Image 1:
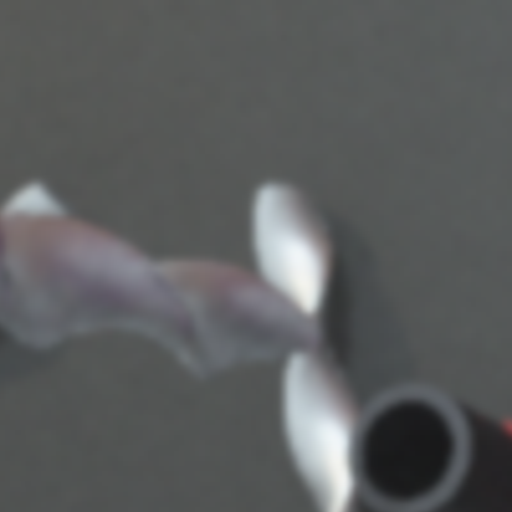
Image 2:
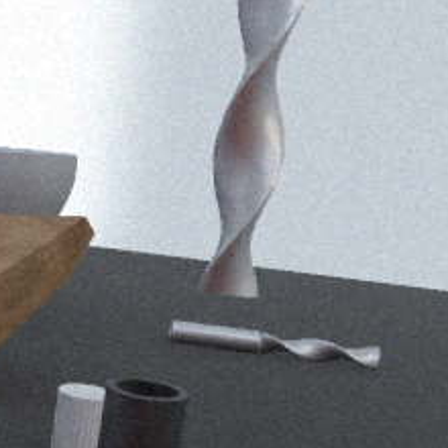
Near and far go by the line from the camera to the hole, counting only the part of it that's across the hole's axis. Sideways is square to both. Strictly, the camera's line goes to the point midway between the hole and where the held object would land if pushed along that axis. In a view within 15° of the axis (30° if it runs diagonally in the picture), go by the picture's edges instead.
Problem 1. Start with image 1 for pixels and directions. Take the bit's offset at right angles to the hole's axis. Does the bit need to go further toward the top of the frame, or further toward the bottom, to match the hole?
Further toward the bottom
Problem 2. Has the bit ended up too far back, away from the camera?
Yes
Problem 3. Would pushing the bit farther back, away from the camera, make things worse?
Yes
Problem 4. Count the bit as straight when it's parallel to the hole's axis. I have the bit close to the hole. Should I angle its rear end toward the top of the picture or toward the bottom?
Top
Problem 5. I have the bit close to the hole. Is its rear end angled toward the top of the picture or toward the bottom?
Bottom
